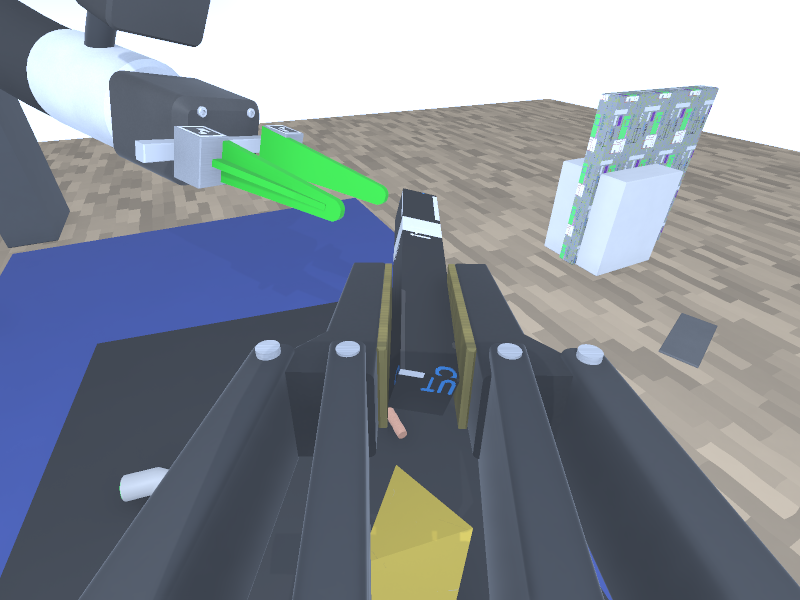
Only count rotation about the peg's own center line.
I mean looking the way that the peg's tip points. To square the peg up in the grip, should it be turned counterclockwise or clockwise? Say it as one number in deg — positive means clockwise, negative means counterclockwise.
-13

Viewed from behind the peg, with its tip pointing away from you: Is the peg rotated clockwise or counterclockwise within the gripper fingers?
clockwise

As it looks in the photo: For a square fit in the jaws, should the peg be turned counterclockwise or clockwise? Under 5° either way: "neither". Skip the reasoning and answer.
counterclockwise
